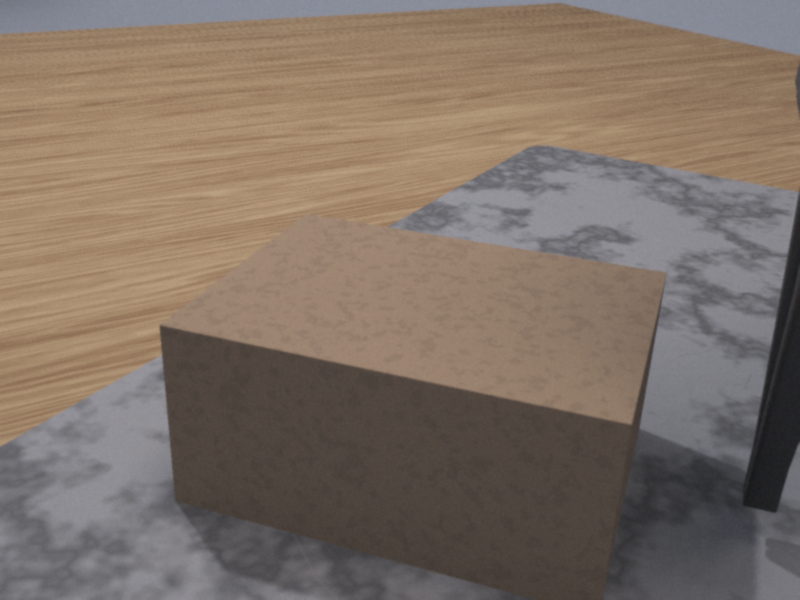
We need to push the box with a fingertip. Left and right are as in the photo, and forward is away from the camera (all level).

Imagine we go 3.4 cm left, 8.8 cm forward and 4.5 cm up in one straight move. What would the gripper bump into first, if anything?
The box
